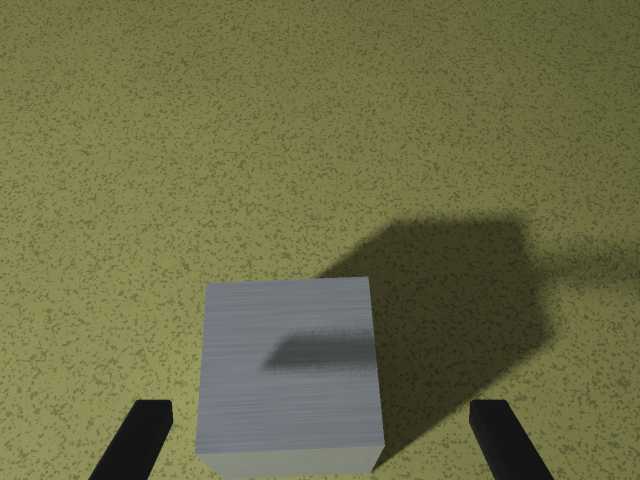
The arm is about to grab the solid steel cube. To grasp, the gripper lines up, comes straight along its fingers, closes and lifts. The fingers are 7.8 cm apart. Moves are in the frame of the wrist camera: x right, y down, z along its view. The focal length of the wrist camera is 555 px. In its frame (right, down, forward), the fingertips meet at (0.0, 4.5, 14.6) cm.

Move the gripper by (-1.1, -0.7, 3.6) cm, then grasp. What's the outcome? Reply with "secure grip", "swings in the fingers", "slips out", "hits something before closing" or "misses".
secure grip

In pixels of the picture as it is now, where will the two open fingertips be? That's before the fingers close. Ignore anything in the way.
(168, 355) and (405, 355)

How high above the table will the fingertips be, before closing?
5.2 cm

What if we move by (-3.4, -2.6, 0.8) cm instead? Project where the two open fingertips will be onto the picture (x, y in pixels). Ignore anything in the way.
(59, 310) and (339, 310)

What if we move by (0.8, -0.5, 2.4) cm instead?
(219, 369) and (473, 369)

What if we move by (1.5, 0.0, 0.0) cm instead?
(228, 411) and (524, 411)
